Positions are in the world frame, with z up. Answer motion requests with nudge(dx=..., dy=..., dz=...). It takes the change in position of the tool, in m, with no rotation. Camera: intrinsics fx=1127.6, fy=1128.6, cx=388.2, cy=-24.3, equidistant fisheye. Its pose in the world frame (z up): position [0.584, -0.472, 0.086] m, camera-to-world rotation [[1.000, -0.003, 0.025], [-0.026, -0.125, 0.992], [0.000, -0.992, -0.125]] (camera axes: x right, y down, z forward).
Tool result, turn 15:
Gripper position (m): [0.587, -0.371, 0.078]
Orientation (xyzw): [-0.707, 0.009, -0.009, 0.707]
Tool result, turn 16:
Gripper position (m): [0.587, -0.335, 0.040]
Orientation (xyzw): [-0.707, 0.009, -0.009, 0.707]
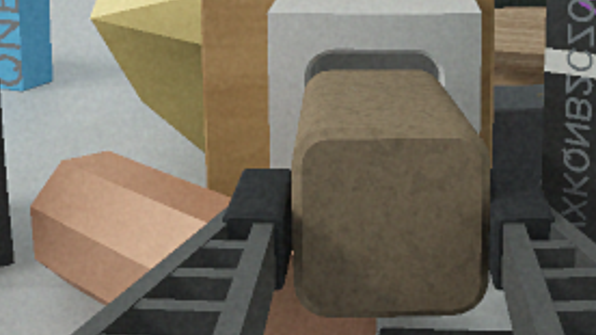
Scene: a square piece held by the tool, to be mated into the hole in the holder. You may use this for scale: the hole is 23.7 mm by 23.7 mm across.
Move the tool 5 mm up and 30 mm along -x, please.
nudge(dx=-0.030, dy=0.000, dz=0.005)
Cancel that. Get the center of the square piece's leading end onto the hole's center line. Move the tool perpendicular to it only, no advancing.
nudge(dx=0.000, dy=0.000, dz=-0.001)
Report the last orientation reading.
[-0.707, 0.009, -0.009, 0.707]
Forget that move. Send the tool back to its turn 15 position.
nudge(dx=0.000, dy=-0.036, dz=0.038)
